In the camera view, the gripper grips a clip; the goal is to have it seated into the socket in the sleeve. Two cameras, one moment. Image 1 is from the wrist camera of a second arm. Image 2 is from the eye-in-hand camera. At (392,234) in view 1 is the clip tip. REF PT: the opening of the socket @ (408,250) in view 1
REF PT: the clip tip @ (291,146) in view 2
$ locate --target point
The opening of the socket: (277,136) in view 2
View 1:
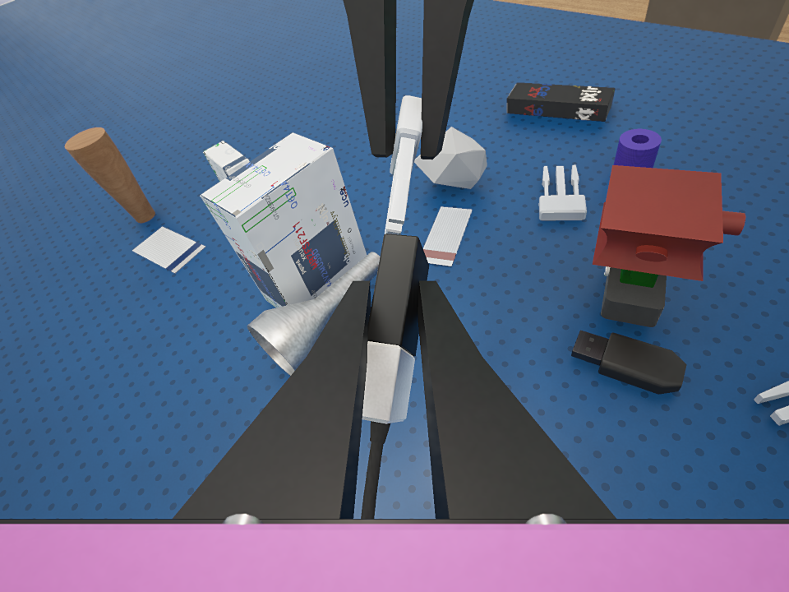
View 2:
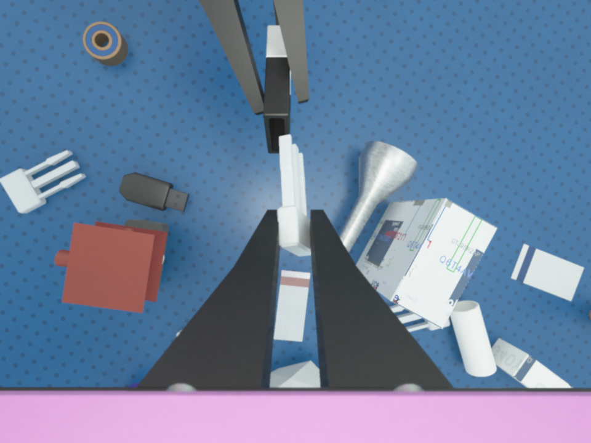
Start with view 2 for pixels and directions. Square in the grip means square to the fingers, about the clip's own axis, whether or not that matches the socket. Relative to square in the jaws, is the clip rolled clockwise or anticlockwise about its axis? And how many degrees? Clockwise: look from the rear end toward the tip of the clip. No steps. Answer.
17 degrees anticlockwise
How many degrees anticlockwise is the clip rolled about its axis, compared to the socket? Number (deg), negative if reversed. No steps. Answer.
17
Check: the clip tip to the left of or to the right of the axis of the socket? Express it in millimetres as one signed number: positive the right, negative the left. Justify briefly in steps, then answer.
Tip at (291,146), socket at (277,136)
Gap along the axis ≈ 4.8 mm
Pushed straight in, it lands at (291,136)
Its miss has a component of 14.0 px to the right
Scale that way ≈ 2.39 px/mm
Offset = 14.0 / 2.39 = 5.9 mm
Answer: 5.9
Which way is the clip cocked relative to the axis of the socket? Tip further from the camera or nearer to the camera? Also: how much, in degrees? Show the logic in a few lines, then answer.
Tip at (291,146)
30 mm back along its center line: (295,215)
If it were straight, that would be at (291,212)
The difference has a component of 4.2 px further from the camera
At about 1.08 px/mm, that's 4.2 / 1.08 = 3.9 mm
Its rear end leans asin(3.9 / 30) = 7° that way, so its tip points nearer to the camera
Answer: 7 degrees nearer
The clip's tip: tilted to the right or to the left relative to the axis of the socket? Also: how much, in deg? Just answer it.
4 degrees left
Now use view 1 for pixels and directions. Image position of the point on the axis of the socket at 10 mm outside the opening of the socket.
(413,219)
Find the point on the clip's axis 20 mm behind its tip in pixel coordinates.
(400,180)
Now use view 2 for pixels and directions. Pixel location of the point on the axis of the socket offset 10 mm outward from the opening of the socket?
(277,156)
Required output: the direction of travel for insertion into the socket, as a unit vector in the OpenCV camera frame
[0.00, -0.92, 0.39]
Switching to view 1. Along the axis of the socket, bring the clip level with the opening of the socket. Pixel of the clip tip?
(390,249)
